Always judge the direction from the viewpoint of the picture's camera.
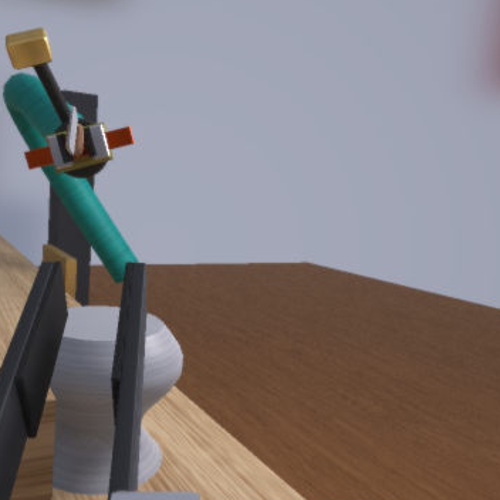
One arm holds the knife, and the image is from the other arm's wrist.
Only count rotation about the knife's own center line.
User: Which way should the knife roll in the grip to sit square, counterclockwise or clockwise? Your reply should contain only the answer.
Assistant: Counterclockwise
